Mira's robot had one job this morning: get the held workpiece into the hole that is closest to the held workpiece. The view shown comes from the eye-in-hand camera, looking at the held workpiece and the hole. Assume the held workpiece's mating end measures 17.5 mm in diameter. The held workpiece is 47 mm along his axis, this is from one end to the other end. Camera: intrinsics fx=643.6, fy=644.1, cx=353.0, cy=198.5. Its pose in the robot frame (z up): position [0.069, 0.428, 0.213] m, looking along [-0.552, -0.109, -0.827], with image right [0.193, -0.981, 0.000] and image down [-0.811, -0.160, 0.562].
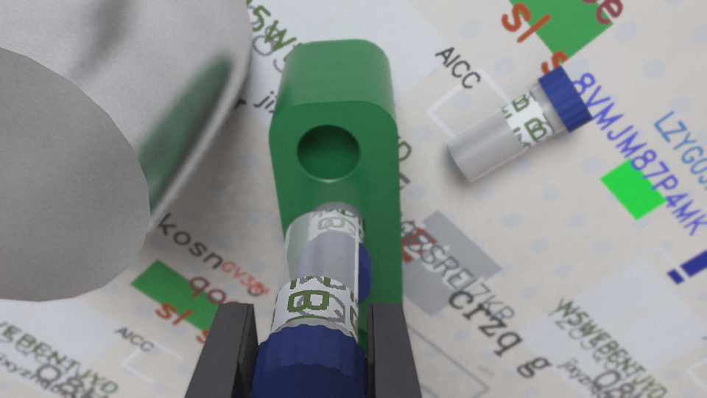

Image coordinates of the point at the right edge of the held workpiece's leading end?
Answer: [354, 240]
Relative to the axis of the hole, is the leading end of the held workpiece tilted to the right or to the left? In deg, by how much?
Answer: right, 1°
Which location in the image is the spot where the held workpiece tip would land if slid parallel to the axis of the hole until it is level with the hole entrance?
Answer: [328, 151]
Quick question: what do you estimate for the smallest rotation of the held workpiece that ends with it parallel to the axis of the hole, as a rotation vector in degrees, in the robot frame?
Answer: [1, 1, 0]
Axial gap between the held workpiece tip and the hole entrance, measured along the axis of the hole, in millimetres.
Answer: 41.7 mm
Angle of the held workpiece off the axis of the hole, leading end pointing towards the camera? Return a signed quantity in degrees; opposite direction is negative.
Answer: +1
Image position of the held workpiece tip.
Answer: [322, 237]
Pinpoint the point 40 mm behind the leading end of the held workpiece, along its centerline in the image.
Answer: [310, 370]
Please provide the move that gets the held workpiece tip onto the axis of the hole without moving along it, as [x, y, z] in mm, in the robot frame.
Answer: [-1.1, -0.3, 0.0]
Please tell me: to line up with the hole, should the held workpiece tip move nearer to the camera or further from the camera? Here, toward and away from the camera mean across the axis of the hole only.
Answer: further
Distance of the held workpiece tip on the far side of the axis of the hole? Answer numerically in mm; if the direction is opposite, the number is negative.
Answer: -1.1
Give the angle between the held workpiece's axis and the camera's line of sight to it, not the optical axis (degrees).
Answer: 39°
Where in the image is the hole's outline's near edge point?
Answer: [330, 126]
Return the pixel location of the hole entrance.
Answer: [328, 154]
